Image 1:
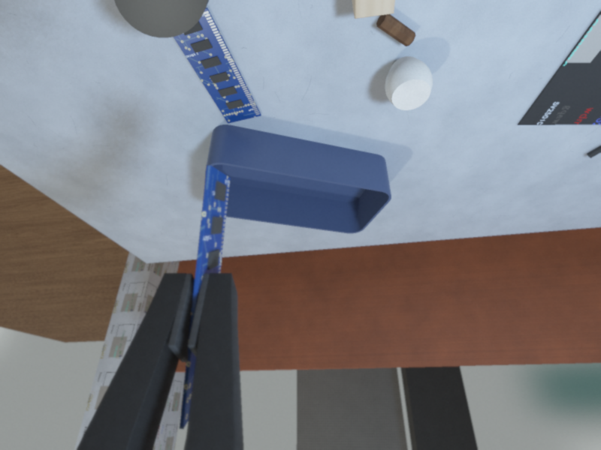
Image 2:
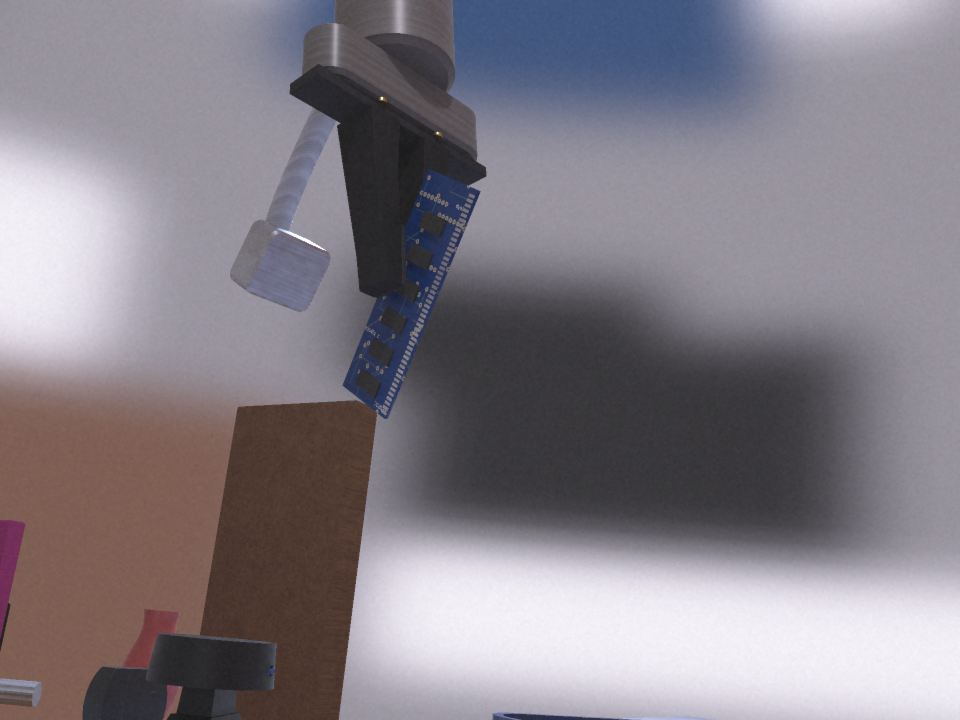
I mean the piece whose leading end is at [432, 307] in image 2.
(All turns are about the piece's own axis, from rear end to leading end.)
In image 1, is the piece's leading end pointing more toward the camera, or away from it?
away

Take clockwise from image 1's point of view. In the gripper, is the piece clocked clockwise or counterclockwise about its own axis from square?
clockwise

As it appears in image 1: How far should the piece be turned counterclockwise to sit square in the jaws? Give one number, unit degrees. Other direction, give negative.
6.0

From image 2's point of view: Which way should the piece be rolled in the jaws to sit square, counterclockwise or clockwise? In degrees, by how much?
clockwise, 6.0°
